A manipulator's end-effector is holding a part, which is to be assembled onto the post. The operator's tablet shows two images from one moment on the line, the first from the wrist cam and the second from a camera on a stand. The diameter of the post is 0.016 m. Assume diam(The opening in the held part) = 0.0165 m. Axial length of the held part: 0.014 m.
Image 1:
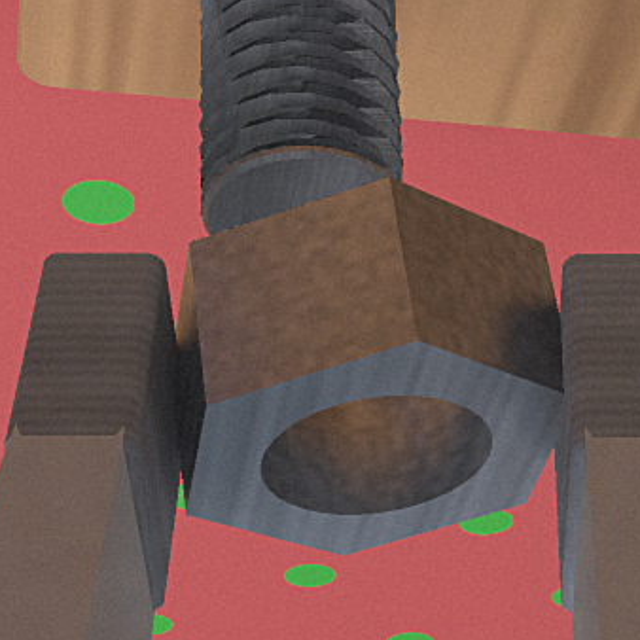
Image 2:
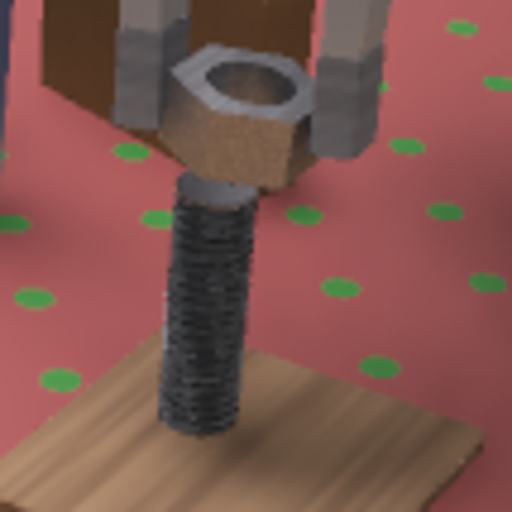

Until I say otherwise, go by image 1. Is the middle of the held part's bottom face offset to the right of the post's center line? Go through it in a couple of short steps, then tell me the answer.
Leading end at (352, 299), post at (303, 219)
Gap along the axis ≈ 7.5 mm
Pushed straight on, it lands at (349, 217)
Its miss has a component of 46.0 px right
Scale that way ≈ 13.2 px/mm
Offset = 46.0 / 13.2 = 3.5 mm
Answer: yes
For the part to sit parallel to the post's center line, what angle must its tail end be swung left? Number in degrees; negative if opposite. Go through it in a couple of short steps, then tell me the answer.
Leading end at (352, 299)
10 mm back along its center line: (370, 414)
If it were straight, that would be at (357, 415)
The difference has a component of 13.4 px right
At about 14.02 px/mm, that's 13.4 / 14.02 = 1.0 mm
Its tail end leans asin(1.0 / 10) = 6° that way, so its leading end points left
Answer: 6
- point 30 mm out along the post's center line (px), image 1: (311, 574)
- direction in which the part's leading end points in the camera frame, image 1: [-0.14, -0.86, 0.49]
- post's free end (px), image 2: (217, 184)
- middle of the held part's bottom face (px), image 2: (238, 151)
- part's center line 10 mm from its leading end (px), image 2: (248, 101)
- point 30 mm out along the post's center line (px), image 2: (230, 30)
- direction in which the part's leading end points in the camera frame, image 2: [-0.18, 0.77, 0.61]
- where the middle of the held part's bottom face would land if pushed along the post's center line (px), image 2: (235, 188)
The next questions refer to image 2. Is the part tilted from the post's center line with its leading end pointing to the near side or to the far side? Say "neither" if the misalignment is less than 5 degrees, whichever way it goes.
neither
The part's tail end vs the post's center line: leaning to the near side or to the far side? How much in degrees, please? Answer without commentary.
near side, 1 degree
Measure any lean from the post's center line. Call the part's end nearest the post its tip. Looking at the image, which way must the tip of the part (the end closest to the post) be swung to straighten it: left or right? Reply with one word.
right
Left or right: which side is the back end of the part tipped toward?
Right
